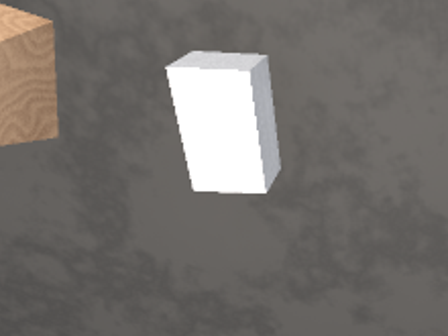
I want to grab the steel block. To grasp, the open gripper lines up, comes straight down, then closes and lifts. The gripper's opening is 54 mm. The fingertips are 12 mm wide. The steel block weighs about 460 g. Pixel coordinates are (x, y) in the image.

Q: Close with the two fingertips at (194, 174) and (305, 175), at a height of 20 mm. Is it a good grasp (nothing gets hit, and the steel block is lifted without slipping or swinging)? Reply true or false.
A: true
